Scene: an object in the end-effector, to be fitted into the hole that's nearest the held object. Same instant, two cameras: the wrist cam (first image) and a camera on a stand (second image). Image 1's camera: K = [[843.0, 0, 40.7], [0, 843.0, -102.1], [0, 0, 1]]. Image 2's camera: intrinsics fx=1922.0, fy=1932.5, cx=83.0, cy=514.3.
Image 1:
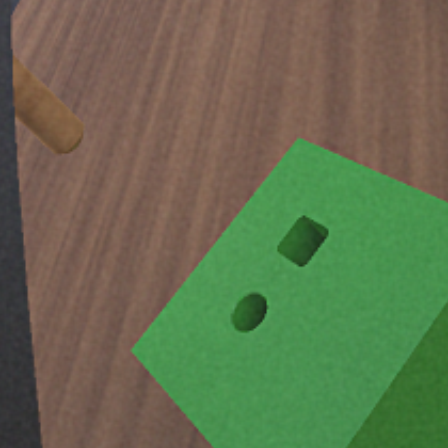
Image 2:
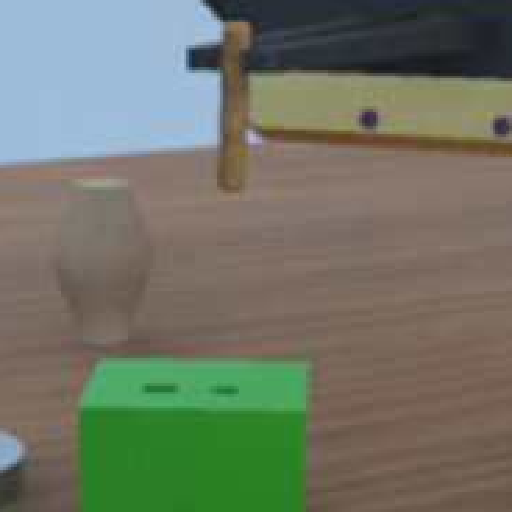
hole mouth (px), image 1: (248, 311)
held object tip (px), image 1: (73, 142)
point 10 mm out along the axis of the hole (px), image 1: (207, 270)
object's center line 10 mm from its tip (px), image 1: (22, 94)
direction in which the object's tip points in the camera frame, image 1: [0.67, 0.70, 0.22]
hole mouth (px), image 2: (224, 390)
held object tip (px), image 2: (231, 190)
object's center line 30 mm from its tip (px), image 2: (235, 33)
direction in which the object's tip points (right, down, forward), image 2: [0.00, 0.95, 0.32]
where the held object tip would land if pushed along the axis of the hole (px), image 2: (228, 388)
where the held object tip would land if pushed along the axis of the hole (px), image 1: (250, 319)

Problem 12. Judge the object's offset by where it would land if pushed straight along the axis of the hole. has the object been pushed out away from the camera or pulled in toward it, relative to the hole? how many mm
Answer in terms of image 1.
pulled in toward the camera, 1.2 mm

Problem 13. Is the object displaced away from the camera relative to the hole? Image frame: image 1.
No

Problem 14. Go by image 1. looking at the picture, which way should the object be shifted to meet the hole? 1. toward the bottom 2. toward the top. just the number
2

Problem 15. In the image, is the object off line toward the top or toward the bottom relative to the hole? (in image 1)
Toward the bottom

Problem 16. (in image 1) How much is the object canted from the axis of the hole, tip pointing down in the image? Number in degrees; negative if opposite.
-1
